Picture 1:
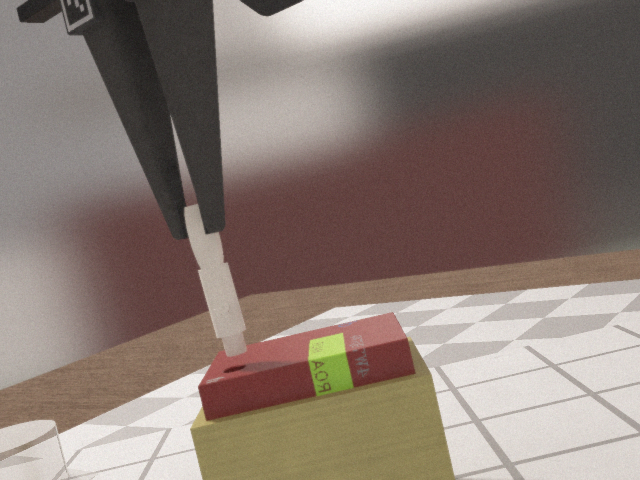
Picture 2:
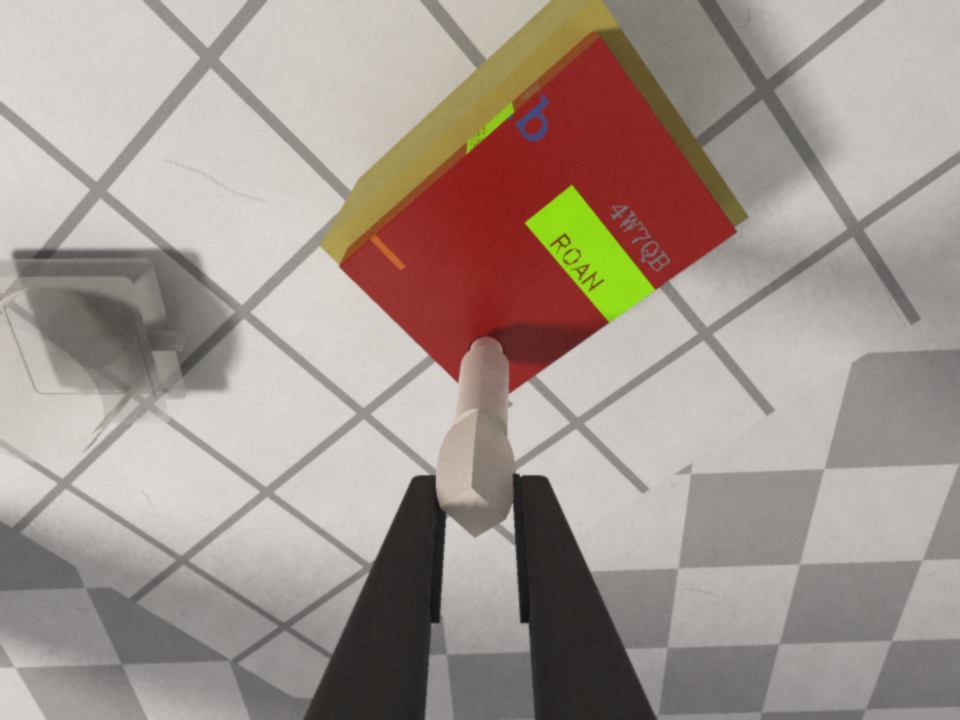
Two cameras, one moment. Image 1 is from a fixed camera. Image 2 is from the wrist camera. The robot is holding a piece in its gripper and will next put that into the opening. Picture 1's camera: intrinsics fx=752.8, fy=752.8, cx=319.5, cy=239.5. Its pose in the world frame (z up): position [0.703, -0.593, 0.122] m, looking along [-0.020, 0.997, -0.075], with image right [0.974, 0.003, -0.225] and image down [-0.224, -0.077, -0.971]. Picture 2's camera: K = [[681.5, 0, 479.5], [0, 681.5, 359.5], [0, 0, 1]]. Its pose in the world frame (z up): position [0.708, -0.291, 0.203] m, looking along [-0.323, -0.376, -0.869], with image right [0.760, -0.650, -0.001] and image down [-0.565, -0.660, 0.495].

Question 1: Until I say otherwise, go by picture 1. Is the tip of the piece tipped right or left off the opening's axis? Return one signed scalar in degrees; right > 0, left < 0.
2
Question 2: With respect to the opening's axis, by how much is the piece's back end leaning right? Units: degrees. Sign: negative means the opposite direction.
-2
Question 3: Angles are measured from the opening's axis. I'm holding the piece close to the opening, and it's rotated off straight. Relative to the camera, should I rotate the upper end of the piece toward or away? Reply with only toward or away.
toward
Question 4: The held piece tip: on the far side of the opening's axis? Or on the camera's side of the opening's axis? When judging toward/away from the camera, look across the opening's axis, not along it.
far side
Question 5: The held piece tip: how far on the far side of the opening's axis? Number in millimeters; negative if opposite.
1.8
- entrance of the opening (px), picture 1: [234, 368]
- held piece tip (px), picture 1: [237, 353]
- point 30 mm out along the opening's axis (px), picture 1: [212, 281]
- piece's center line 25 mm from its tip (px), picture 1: [216, 281]
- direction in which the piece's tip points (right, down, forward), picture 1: [0.26, 0.96, 0.05]
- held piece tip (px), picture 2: [486, 350]
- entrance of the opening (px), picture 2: [486, 351]
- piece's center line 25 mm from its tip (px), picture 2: [481, 416]
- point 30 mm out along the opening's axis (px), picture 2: [487, 429]
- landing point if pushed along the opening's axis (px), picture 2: [486, 341]
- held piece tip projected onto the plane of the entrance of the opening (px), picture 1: [240, 366]
